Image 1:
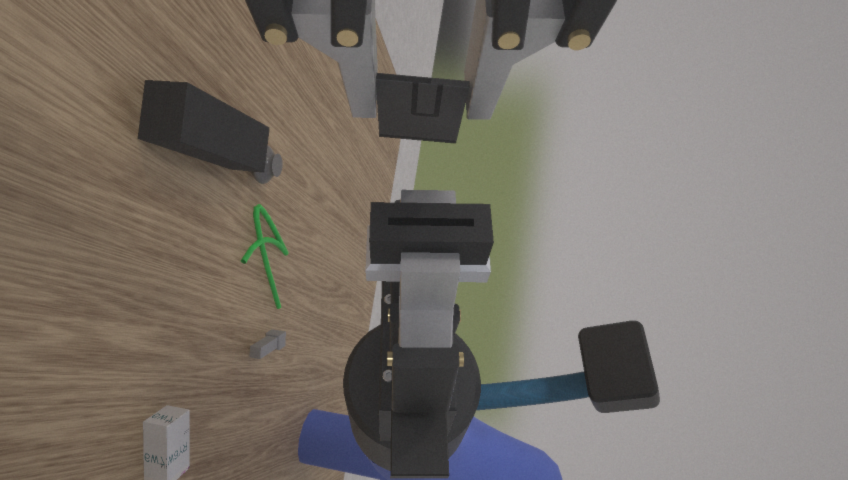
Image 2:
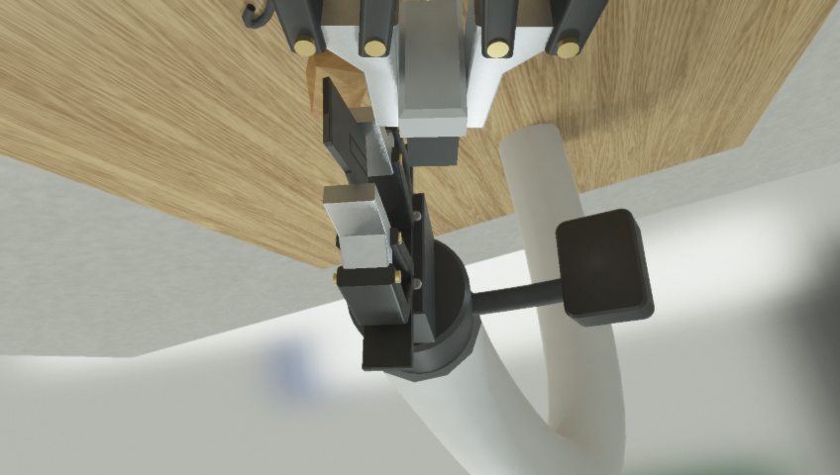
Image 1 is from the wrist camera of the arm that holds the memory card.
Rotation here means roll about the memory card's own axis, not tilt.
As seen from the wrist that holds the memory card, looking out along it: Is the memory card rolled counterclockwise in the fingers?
no
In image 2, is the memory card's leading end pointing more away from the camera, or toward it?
toward
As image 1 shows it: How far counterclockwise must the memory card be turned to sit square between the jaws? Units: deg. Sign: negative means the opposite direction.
5
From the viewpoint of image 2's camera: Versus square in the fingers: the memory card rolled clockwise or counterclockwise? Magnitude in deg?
5° counterclockwise
